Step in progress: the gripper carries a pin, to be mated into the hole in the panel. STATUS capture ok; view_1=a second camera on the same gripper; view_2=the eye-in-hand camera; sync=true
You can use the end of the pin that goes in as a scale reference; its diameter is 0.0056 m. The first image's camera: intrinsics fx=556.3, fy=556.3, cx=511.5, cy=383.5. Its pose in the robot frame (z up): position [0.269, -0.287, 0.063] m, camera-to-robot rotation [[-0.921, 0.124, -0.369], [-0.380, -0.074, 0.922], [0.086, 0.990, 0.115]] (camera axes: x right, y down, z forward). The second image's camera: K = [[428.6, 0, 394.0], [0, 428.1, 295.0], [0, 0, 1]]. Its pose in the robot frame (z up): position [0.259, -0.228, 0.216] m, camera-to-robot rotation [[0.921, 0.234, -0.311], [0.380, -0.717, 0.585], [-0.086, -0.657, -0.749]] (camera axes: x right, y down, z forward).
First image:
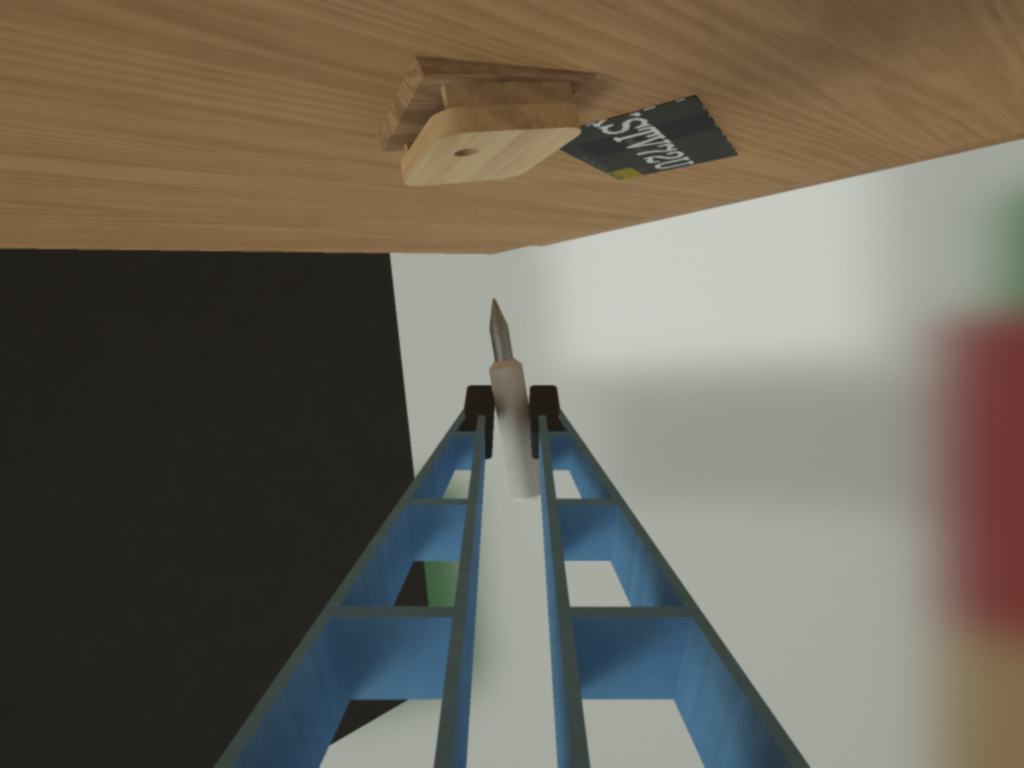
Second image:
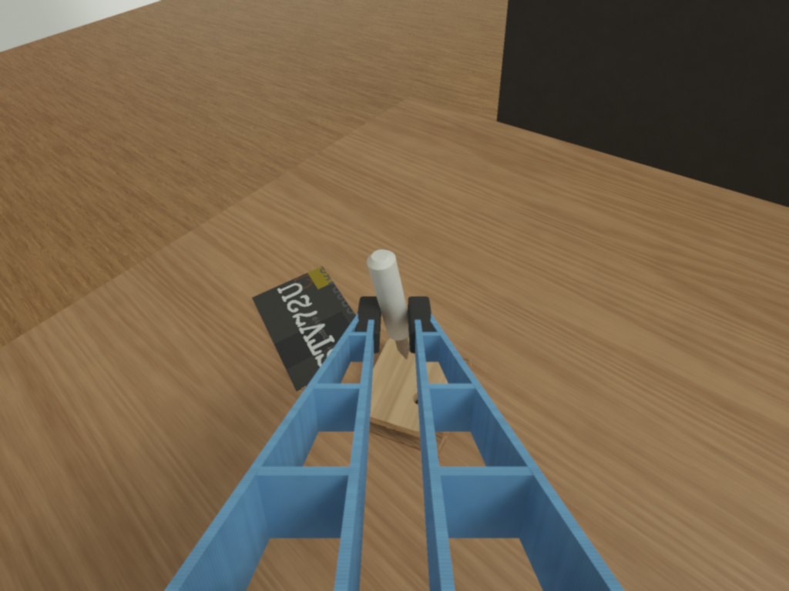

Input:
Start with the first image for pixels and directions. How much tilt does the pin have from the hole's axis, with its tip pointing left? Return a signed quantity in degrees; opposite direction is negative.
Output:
0.0

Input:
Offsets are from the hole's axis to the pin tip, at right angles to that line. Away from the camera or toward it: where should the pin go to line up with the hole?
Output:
Away from it

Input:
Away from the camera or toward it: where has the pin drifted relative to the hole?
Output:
Toward it
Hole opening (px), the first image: [466, 152]
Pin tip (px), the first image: [493, 298]
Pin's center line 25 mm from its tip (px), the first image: [508, 383]
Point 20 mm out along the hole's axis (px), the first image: [478, 224]
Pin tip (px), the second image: [406, 358]
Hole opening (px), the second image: [419, 398]
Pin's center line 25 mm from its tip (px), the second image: [397, 322]
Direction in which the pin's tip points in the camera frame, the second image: [0.17, 0.67, 0.72]
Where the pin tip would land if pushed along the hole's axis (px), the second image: [418, 405]
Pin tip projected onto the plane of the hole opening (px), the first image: [468, 148]
